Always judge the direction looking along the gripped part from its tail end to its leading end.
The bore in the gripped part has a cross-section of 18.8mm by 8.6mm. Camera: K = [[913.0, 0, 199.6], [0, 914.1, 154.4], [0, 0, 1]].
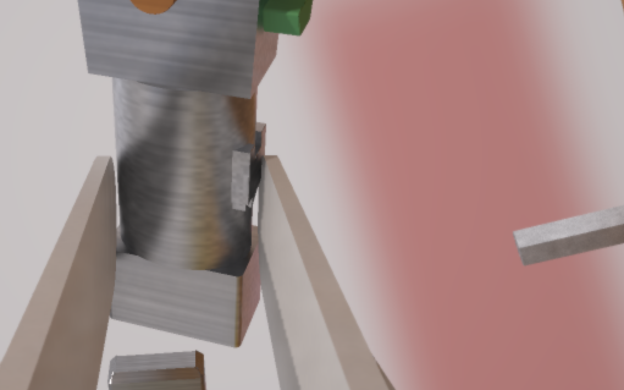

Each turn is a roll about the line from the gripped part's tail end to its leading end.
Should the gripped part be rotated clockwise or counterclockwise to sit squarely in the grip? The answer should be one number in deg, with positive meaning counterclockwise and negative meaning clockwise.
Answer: 19
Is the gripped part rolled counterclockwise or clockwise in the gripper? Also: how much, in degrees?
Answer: clockwise, 19 degrees
